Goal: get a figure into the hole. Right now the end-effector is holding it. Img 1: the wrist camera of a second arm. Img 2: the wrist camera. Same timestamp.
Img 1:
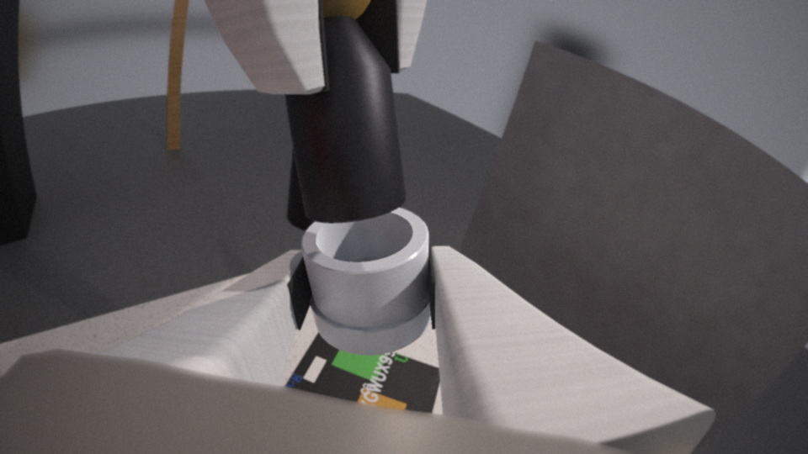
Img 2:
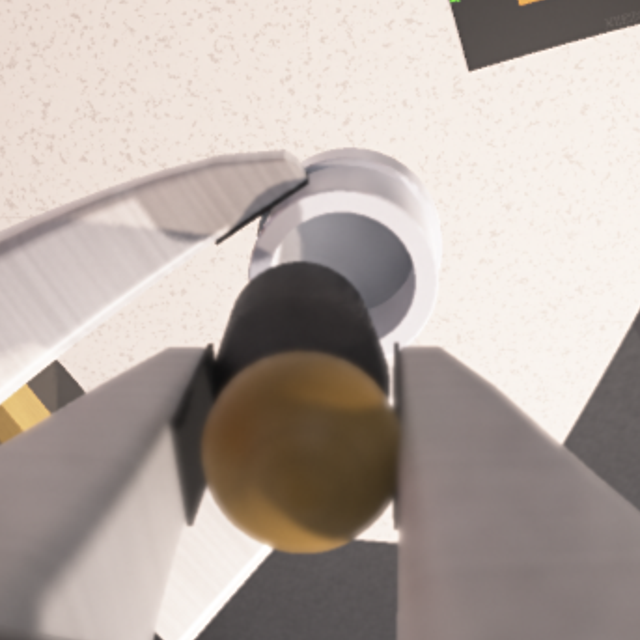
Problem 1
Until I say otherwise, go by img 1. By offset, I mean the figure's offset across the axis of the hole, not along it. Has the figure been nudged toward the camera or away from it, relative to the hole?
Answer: Toward it
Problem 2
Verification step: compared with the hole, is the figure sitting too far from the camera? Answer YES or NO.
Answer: NO
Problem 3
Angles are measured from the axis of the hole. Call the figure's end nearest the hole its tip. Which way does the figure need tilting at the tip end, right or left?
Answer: Left
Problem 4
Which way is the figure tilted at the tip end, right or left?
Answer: Right
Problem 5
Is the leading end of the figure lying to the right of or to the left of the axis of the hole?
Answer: Left
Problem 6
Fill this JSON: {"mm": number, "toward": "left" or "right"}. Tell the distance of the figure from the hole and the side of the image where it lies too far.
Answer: {"mm": 1.2, "toward": "left"}
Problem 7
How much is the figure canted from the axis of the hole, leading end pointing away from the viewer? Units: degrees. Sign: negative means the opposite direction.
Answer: -12
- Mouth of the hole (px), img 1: (364,233)
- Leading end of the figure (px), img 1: (356,206)
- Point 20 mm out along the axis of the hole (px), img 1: (356,160)
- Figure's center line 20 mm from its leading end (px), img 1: (342,117)
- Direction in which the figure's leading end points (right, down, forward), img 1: [0.11, 0.93, 0.34]
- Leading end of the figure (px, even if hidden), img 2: (299,330)
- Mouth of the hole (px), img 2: (342,282)
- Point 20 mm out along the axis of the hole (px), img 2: (334,330)
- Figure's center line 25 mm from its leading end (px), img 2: (300,377)
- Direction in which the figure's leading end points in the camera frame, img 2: [-0.10, -0.23, 0.97]
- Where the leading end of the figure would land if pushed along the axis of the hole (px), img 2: (306,303)
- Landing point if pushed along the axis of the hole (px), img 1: (361,249)
